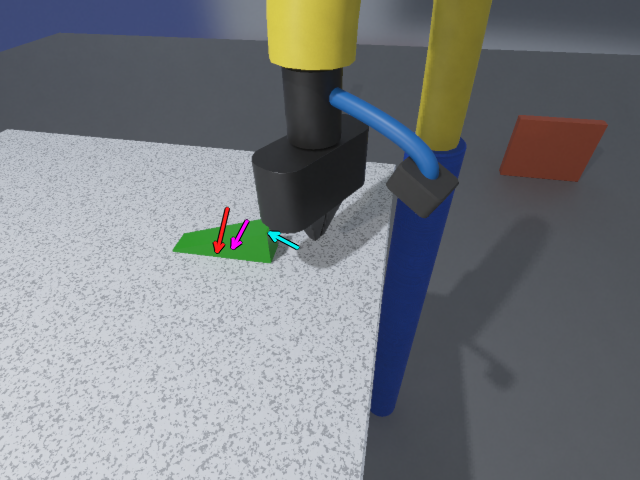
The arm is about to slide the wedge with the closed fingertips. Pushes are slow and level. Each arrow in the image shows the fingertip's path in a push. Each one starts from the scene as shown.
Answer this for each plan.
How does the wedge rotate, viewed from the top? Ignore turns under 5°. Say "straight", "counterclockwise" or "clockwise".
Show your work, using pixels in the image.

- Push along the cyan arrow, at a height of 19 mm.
Center of mass: [237, 241]
Path: [297, 247] to [269, 233]
Looking along the push, its line passes 27 mm right of the center of mass.
Pushing on the right turns it counterclockwise.
Answer: counterclockwise

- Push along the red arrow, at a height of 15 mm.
Center of mass: [237, 241]
Path: [227, 208] to [217, 251]
Looking along the push, its line passes 20 mm right of the center of mass.
Pushing on the right turns it counterclockwise.
Answer: counterclockwise
